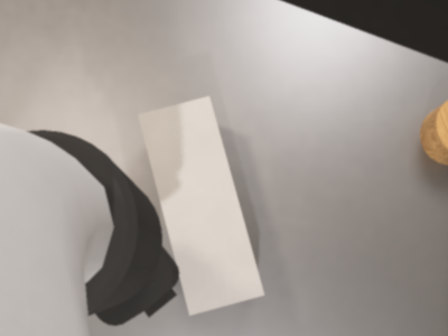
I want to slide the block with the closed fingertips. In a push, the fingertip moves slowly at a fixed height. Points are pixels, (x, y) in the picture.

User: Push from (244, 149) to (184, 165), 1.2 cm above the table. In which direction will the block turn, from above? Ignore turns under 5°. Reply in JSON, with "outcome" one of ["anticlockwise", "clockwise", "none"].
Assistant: {"outcome": "anticlockwise"}
